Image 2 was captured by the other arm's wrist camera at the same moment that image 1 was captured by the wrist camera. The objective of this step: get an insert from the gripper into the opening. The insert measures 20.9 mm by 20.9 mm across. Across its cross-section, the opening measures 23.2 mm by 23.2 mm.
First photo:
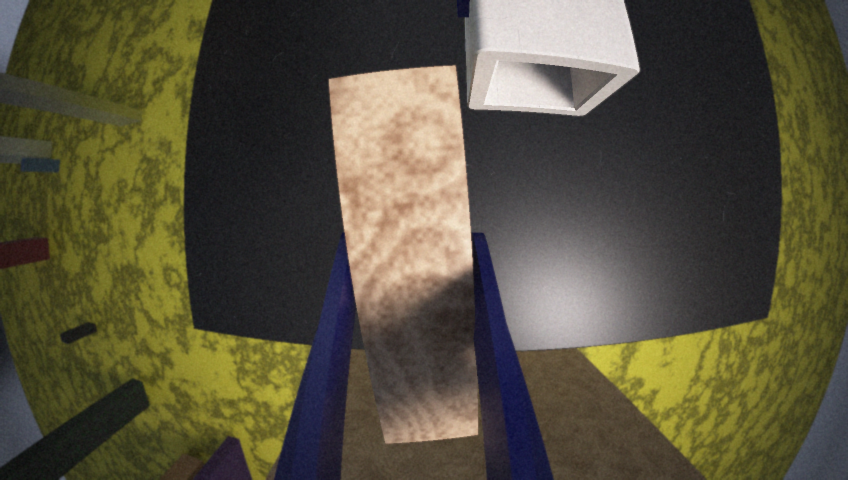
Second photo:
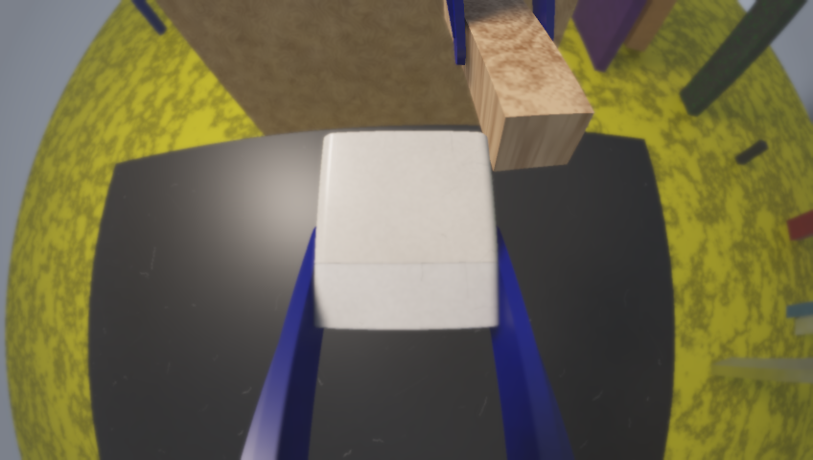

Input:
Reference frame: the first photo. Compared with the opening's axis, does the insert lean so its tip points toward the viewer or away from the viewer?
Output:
Toward

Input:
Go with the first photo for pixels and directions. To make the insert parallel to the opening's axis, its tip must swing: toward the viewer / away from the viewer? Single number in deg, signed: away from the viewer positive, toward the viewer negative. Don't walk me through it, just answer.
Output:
10

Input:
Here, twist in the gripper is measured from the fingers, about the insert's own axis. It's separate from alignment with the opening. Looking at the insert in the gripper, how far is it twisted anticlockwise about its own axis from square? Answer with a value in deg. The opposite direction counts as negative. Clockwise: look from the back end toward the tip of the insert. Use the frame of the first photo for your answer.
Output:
0

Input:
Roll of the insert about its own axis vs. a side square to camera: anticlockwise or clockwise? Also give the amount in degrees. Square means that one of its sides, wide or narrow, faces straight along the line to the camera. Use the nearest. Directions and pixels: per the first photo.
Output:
1° anticlockwise

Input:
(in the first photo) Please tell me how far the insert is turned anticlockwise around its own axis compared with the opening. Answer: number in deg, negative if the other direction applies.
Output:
-6

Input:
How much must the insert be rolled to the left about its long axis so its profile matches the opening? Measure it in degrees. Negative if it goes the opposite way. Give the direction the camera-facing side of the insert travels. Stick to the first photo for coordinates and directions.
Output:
6

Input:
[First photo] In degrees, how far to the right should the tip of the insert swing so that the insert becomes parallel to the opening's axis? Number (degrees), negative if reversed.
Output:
4

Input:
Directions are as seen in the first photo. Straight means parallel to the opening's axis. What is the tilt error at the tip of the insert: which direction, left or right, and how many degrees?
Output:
Left, 4°

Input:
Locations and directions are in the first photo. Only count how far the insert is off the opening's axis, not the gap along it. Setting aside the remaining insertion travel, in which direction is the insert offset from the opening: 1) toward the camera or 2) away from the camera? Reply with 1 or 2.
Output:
1

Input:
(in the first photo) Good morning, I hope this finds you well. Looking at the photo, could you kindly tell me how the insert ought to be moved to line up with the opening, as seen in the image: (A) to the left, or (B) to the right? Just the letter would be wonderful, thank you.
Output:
B

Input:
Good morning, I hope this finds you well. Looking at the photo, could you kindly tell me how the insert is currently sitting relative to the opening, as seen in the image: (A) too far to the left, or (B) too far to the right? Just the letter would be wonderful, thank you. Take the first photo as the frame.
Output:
A

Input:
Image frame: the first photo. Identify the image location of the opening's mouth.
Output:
(544, 89)

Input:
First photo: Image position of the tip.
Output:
(394, 85)

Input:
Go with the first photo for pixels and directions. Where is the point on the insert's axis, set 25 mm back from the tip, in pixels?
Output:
(407, 212)

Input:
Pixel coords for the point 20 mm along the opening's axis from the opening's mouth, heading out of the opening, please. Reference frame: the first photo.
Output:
(548, 178)

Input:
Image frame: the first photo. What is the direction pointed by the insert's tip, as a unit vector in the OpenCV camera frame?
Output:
[-0.09, -0.97, -0.22]

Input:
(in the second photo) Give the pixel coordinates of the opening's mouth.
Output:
(405, 164)

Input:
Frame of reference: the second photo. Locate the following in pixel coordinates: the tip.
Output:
(541, 143)

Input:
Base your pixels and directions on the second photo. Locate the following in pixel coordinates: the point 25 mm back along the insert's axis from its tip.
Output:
(511, 72)

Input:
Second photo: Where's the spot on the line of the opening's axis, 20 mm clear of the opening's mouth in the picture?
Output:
(405, 96)

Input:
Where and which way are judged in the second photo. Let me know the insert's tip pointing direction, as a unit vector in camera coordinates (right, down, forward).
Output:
[0.09, 0.92, -0.37]

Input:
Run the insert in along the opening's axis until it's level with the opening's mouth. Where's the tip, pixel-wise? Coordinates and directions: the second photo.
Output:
(543, 155)

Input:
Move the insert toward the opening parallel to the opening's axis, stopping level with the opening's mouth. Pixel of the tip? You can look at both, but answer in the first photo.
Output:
(395, 72)
